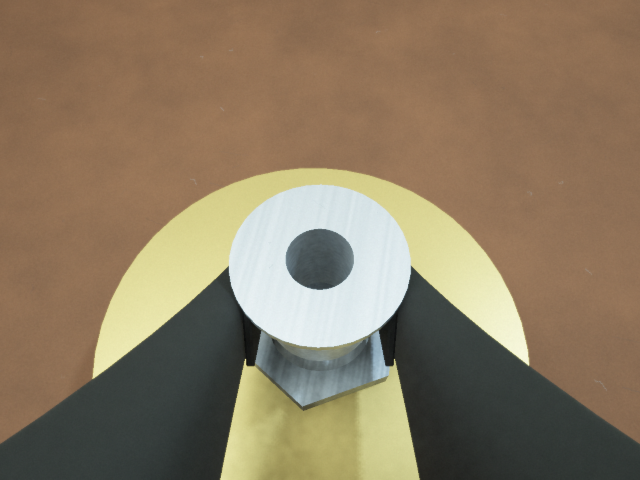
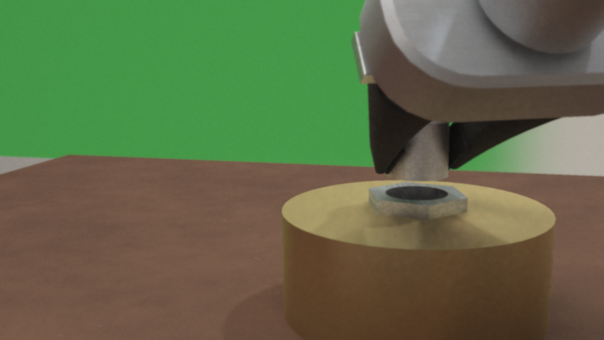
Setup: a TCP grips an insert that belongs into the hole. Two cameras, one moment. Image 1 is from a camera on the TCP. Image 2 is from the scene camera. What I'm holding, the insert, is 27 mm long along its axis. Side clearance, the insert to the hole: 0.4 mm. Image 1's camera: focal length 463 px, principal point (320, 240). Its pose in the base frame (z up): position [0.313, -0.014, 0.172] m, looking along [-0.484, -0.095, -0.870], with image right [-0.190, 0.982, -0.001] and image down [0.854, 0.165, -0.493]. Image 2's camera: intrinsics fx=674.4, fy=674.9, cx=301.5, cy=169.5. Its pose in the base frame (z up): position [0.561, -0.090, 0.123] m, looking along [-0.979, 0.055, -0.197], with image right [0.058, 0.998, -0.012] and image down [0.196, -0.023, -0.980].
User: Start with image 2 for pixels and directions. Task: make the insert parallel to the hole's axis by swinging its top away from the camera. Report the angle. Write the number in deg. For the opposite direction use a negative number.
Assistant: 0
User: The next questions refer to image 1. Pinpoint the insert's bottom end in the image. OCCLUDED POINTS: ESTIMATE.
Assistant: (320, 307)
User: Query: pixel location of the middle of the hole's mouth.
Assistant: (320, 318)
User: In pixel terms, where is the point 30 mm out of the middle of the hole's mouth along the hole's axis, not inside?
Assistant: (319, 269)
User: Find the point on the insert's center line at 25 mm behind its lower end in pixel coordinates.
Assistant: (319, 263)
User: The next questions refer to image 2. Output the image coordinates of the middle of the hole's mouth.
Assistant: (416, 192)
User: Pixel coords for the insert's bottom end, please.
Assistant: (417, 174)
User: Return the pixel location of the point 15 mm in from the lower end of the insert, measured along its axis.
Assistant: (417, 141)
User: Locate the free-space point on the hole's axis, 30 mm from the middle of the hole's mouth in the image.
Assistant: (418, 126)
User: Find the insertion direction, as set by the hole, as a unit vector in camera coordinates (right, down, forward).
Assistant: [0.01, 0.98, 0.20]
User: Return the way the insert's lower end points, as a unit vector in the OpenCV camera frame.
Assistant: [0.01, 0.98, 0.20]
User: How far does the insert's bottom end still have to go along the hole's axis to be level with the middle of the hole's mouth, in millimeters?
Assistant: 8 mm
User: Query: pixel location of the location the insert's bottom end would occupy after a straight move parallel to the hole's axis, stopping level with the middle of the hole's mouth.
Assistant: (416, 192)
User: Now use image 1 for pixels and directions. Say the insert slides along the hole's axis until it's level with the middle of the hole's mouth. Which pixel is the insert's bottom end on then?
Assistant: (320, 318)
